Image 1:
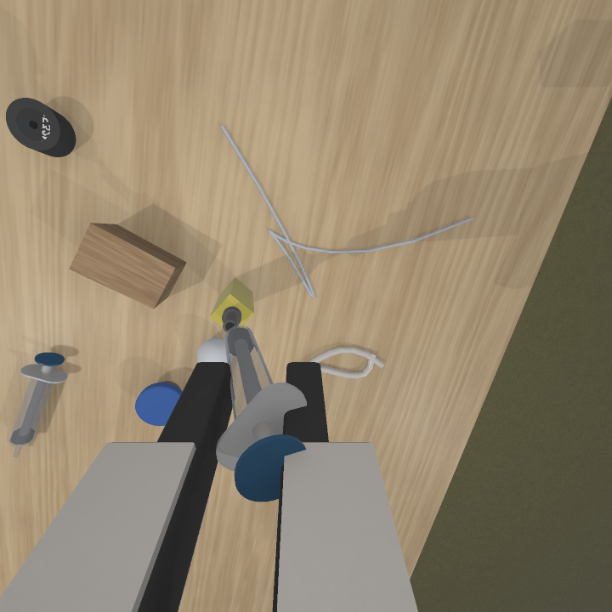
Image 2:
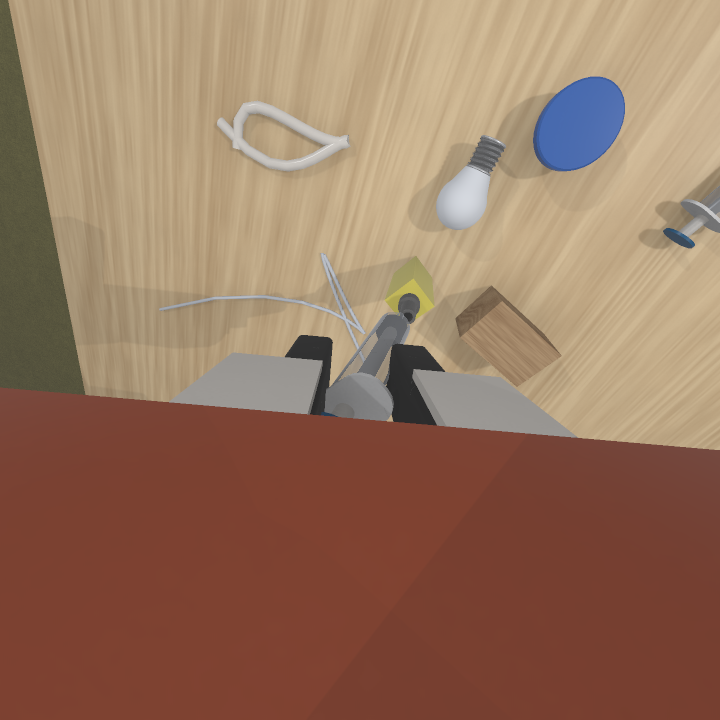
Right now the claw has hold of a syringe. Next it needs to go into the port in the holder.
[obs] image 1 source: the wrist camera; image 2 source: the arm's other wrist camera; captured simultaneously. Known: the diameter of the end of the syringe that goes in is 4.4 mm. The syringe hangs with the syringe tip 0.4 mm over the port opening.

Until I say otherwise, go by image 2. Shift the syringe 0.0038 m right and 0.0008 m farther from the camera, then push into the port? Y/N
No. Swing the syringe's back end 7 degrees right, pivoting on its tip. Then make that move, and push it straight in.
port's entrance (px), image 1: (230, 326)
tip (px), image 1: (236, 327)
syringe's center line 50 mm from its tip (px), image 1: (246, 365)
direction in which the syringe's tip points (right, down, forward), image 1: [-0.30, -0.27, 0.91]
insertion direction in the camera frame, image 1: [-0.18, -0.27, 0.95]
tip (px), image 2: (400, 315)
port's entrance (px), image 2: (407, 317)
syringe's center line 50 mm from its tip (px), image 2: (378, 354)
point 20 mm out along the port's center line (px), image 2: (405, 331)
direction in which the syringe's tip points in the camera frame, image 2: [0.32, -0.45, 0.84]
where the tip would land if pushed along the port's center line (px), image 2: (400, 315)
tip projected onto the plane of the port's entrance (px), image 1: (236, 327)
